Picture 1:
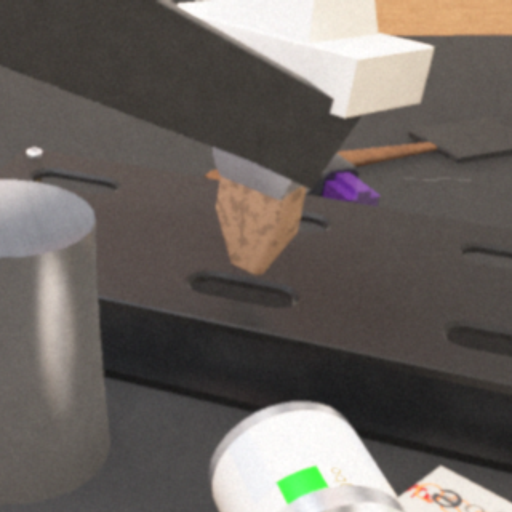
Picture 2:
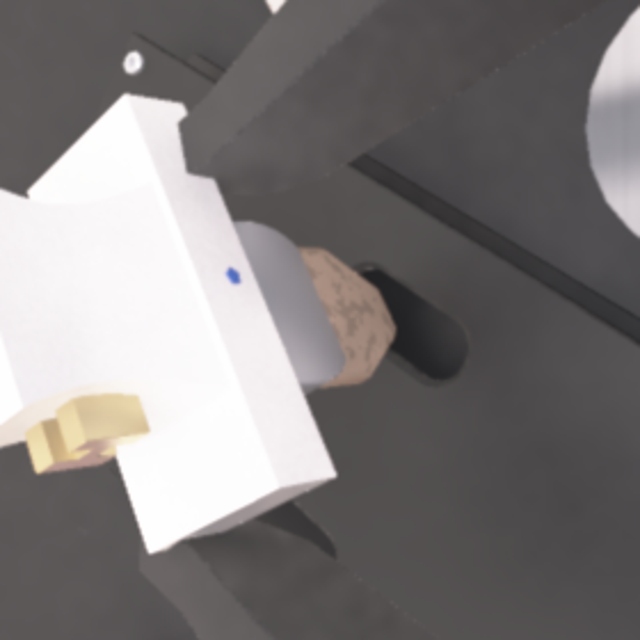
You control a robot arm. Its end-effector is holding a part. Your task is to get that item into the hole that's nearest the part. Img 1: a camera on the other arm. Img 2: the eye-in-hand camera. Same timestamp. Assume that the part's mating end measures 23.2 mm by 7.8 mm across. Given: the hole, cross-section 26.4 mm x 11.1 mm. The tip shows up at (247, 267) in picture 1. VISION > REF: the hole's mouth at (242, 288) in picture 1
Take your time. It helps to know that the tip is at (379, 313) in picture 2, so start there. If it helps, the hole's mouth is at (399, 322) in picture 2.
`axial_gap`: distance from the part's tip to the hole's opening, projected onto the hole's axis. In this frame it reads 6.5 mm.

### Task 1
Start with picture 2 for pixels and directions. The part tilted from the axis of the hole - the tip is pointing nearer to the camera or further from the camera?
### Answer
Nearer

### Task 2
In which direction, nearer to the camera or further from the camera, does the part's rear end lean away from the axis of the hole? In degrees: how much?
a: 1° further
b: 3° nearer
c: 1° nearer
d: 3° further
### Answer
d

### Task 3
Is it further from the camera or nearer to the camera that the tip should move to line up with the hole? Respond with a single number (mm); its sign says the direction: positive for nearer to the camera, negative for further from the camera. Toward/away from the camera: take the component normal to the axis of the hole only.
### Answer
0

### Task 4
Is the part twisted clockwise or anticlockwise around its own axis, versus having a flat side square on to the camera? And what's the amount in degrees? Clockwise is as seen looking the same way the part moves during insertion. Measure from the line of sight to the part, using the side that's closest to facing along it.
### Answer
Anticlockwise, 26°

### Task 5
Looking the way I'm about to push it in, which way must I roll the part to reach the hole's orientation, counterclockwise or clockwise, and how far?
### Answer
Counterclockwise, 31°.

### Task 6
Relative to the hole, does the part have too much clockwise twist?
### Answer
Yes.

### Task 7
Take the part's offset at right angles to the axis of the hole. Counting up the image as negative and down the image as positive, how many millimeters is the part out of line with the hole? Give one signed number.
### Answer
-1 mm

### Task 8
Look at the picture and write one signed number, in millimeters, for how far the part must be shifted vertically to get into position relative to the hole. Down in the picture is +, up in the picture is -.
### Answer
+1 mm

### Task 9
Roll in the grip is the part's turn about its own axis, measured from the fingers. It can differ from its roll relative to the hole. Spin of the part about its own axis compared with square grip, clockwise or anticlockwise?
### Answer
Anticlockwise

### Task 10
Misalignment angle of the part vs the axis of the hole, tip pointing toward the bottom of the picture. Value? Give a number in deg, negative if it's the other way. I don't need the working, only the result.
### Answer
-4
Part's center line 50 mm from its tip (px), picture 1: (285, 52)
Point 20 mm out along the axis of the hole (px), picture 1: (253, 213)
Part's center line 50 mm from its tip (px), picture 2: (166, 319)
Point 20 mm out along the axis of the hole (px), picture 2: (333, 316)
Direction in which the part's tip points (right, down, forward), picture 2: [0.75, 0.01, 0.67]
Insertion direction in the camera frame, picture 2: [0.71, 0.08, 0.70]
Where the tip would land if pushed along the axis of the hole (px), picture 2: (399, 315)
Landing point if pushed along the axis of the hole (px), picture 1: (243, 290)

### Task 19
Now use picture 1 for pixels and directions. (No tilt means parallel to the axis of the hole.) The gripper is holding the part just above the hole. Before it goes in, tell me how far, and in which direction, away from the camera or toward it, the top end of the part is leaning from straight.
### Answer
5 degrees, away from the camera

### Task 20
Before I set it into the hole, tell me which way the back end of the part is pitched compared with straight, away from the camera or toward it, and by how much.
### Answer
Away from the camera by 5°
